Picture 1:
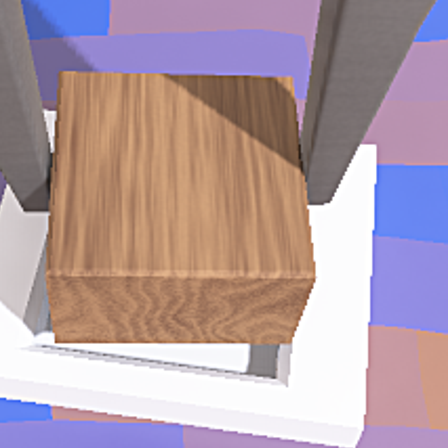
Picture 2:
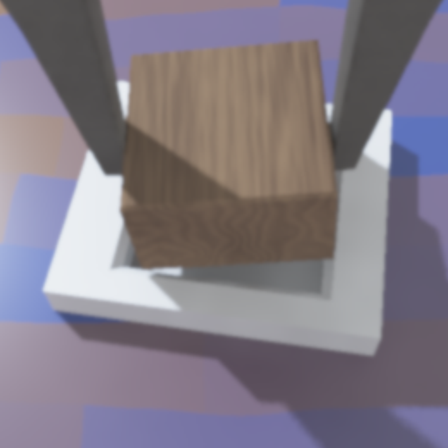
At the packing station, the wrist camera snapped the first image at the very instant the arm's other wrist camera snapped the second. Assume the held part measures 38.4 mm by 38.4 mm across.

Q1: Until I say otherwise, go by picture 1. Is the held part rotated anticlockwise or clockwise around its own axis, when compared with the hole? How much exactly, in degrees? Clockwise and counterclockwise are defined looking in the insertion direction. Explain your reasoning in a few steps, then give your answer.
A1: Across its leading end, its midline runs from [64, 244] to [276, 247]
Matched to the hole, that would run from [67, 229] to [275, 263]
So it's rolled about 10° anticlockwise
Answer: 10° anticlockwise
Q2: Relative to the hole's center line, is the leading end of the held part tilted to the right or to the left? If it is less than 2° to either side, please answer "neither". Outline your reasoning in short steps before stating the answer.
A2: Leading end at [171, 246]
20 mm back along its center line: [177, 178]
If it were straight, that would be at [168, 177]
The difference has a component of 9.5 px to the right
At about 6.46 px/mm, that's 9.5 / 6.46 = 1.5 mm
Its upper end leans asin(1.5 / 20) = 4° that way, so its leading end points to the left
Answer: Left
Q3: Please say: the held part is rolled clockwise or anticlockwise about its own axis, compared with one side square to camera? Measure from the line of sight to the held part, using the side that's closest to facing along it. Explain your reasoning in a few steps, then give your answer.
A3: Across its leading end, its midline runs from [64, 244] to [276, 247]
Square to the camera, that would run from [65, 235] to [276, 256]
So it's rolled about 6° anticlockwise
Answer: Anticlockwise
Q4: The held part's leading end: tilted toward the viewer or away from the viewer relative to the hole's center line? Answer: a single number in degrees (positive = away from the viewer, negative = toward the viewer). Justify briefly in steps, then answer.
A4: Leading end at [171, 246]
20 mm back along its center line: [177, 178]
If it were straight, that would be at [168, 177]
The difference has a component of 1.7 px toward the viewer
At about 5.15 px/mm, that's 1.7 / 5.15 = 0.3 mm
Its upper end leans asin(0.3 / 20) = 1° that way, so its leading end points away from the viewer
Answer: 1
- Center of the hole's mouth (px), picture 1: [171, 251]
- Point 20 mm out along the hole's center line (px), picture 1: [168, 184]
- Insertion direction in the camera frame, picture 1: [0.02, 0.53, 0.85]
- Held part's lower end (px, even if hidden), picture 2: [235, 188]
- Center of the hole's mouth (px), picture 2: [235, 192]
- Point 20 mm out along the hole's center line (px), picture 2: [234, 135]
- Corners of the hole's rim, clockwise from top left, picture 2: [162, 109], [337, 129], [321, 290], [121, 263]
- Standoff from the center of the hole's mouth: 1.8 mm
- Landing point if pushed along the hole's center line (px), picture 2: [235, 192]
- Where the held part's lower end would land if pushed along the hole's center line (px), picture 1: [171, 251]
